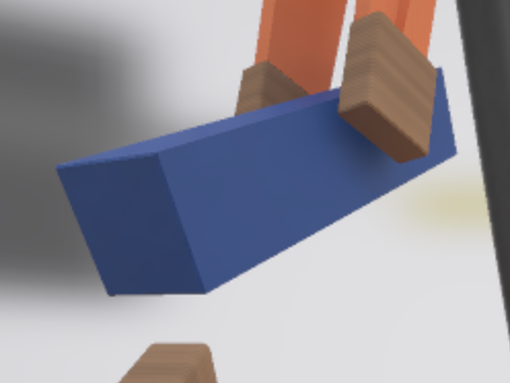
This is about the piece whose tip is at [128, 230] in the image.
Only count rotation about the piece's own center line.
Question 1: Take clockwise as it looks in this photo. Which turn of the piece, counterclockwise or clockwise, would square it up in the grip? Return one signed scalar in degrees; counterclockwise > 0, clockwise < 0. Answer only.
8.9
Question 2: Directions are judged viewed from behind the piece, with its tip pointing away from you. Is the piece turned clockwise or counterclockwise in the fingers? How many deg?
8.9° counterclockwise
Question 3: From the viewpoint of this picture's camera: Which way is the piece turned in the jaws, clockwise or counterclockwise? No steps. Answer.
Clockwise
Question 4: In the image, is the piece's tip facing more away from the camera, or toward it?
Toward
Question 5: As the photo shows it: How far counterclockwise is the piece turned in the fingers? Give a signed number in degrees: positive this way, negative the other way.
-8.9
